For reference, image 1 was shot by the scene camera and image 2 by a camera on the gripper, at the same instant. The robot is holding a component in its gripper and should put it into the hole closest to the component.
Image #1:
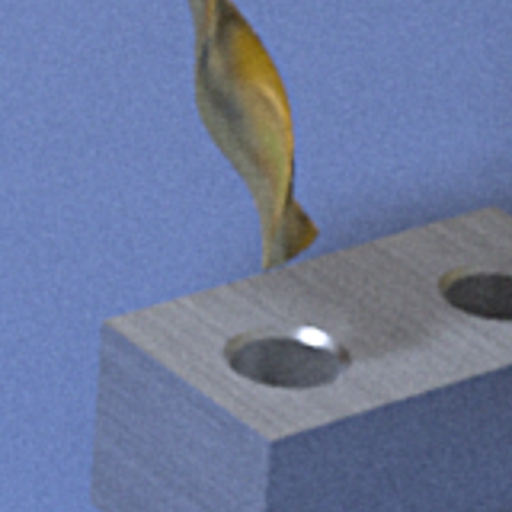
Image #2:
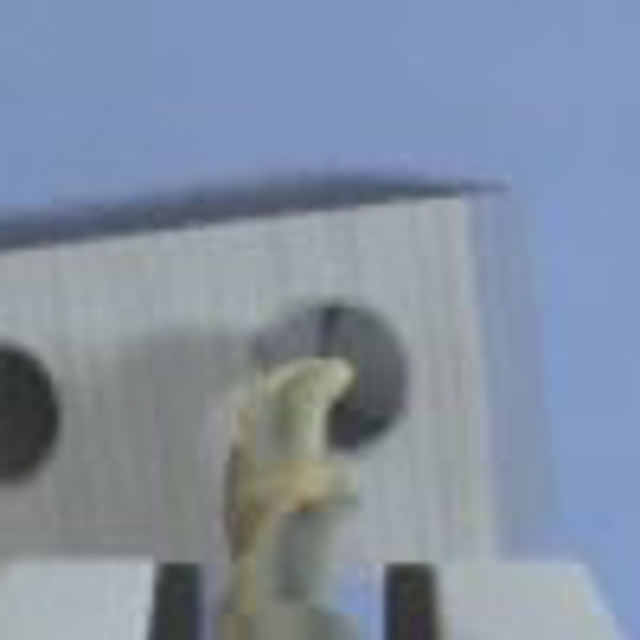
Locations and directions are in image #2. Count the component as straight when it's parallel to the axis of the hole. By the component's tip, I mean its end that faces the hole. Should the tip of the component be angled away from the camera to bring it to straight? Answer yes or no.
no
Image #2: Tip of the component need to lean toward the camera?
Yes
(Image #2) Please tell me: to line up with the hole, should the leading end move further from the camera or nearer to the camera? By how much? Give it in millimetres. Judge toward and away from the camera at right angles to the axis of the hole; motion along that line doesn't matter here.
Further, 1.1 mm
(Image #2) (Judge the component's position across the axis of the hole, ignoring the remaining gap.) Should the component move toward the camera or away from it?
away
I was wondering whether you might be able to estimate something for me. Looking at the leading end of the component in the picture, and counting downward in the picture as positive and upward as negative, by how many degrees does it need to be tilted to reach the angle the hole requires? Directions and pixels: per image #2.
+20°
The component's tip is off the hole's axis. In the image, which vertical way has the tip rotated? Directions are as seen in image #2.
Up
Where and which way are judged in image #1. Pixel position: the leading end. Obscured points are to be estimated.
(290, 248)
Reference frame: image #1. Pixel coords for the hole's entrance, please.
(287, 357)
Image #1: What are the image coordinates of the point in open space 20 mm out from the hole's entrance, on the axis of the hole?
(302, 190)
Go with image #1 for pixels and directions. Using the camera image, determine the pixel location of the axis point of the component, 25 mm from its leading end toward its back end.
(220, 35)
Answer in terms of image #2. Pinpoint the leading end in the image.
(293, 393)
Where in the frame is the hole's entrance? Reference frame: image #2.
(329, 379)
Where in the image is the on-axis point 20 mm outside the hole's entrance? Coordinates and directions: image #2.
(253, 407)
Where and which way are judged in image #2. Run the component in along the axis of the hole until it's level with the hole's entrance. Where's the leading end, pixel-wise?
(342, 375)
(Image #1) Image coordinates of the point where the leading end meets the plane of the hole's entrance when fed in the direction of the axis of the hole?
(280, 360)
